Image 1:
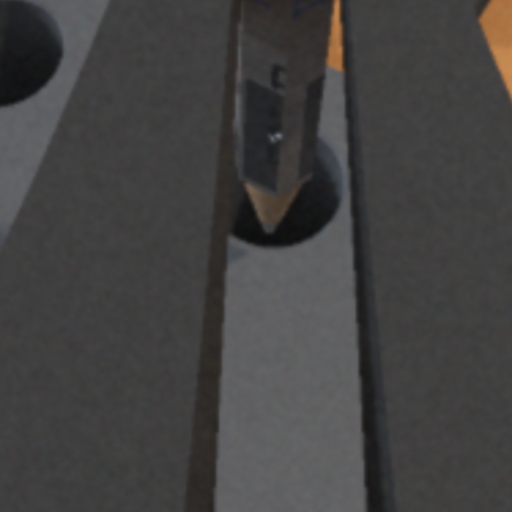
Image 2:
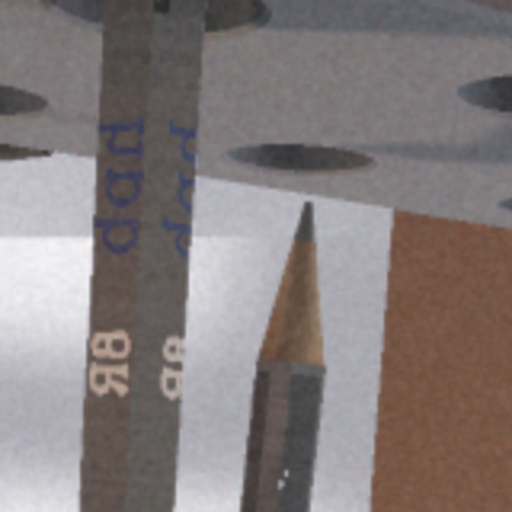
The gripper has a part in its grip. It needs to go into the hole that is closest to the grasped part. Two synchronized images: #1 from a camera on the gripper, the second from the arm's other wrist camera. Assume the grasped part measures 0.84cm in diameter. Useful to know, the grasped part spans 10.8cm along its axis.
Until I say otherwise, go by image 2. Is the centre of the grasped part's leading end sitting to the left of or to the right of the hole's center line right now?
Right
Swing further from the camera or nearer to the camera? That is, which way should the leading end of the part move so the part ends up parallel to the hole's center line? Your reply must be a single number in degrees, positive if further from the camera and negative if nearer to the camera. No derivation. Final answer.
-1
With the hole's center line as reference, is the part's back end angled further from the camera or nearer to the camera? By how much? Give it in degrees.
Nearer, 1°
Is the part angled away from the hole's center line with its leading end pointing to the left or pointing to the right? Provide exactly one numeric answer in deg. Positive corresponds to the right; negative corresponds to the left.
2
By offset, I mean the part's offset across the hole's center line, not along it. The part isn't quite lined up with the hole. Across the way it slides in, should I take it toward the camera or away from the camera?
away
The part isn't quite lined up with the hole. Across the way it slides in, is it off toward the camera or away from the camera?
toward
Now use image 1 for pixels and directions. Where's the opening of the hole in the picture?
(274, 181)
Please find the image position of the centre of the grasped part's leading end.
(269, 229)
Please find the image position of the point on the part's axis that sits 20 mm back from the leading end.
(275, 144)
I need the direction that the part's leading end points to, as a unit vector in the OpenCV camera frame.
[-0.04, 0.58, 0.81]
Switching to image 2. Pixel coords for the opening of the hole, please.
(299, 160)
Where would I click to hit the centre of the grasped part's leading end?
(308, 202)
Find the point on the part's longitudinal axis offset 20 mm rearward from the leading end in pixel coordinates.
(287, 394)
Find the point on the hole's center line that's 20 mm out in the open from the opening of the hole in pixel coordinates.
(286, 345)
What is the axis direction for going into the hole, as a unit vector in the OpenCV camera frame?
[0.06, -0.99, -0.13]
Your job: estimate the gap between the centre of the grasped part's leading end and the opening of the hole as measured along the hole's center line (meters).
0.006 m
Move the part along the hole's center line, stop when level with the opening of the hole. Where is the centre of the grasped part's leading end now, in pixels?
(312, 144)
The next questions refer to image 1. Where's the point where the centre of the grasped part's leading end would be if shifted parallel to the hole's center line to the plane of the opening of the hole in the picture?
(269, 251)
